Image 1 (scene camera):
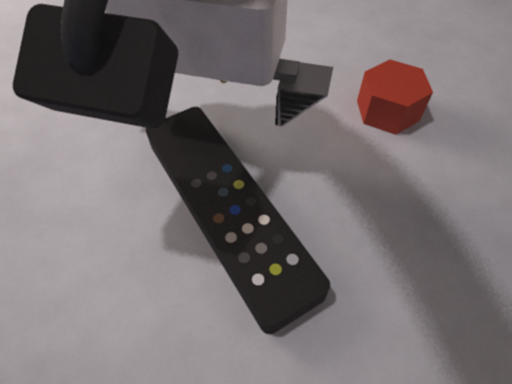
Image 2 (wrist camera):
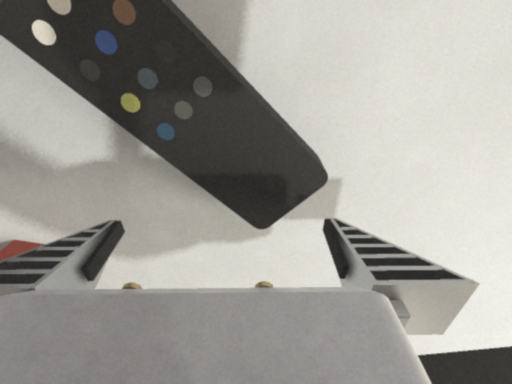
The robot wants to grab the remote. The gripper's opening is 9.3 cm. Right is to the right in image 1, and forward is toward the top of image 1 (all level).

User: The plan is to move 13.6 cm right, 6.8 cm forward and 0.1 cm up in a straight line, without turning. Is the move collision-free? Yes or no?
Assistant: No
